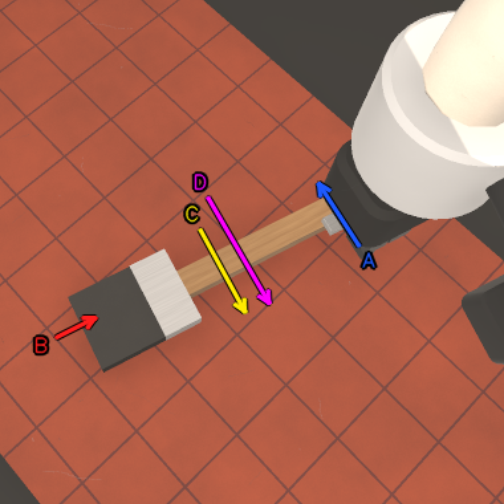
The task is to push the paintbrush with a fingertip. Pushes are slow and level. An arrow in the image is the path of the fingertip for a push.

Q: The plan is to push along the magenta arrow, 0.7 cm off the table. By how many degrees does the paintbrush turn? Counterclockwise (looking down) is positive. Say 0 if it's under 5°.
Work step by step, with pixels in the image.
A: The push goes from (208, 198) to (268, 302).
In the image, it goes mostly down.
The center of mass is at (188, 282).
The push's line passes right of the center of mass.
Pushing down, right of the center of mass, turns it clockwise.
Answer: -33
